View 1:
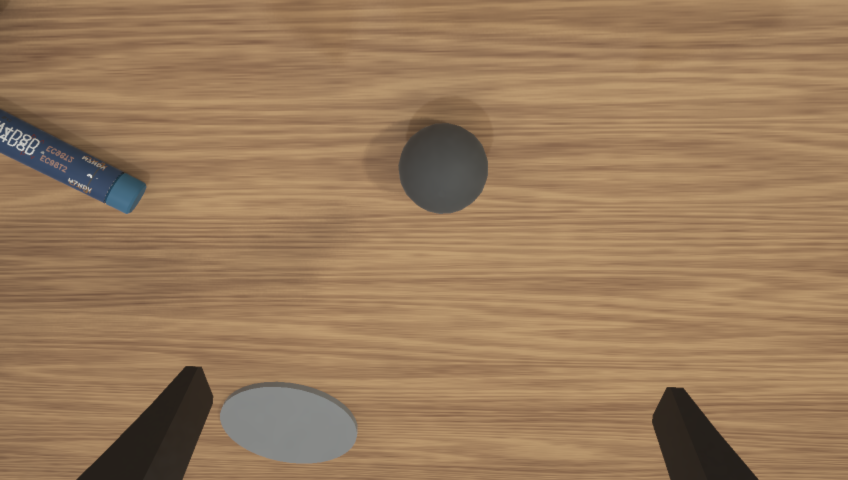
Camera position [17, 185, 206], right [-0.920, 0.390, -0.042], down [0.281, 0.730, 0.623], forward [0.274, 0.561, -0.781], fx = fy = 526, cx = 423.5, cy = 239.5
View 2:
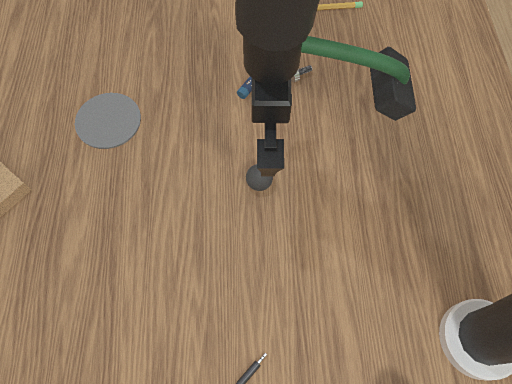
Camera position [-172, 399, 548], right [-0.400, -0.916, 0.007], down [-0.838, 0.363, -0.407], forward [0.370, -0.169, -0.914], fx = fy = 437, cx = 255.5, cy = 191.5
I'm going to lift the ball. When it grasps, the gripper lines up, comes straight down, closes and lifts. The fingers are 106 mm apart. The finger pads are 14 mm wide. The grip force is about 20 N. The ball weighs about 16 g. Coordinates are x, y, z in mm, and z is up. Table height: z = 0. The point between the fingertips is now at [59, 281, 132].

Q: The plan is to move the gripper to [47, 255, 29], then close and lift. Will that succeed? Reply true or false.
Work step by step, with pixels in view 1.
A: Open fingertips: [295, 92] and [595, 101]
Their height above the table: 29 mm
Way in: clear.
Between the pads: nothing. They close 14 mm to the side of it.
Answer: false

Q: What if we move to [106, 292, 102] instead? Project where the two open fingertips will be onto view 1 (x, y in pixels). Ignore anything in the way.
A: [144, 354] and [478, 368]

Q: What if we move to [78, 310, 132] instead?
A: [219, 456] and [603, 474]

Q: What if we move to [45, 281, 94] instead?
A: [295, 260] and [669, 275]
